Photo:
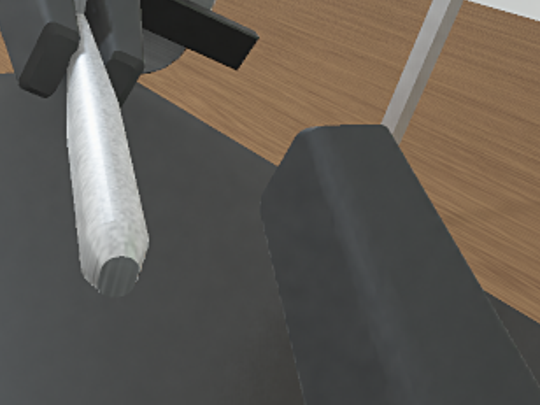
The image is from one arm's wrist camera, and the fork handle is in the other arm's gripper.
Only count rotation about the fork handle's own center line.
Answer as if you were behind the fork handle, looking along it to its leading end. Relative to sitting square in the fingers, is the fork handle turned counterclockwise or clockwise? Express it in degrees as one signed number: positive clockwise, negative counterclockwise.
18.6
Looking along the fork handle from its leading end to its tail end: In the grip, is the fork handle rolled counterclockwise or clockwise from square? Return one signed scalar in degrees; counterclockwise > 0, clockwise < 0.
18.6
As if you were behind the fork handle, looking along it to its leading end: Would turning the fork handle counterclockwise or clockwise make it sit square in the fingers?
counterclockwise
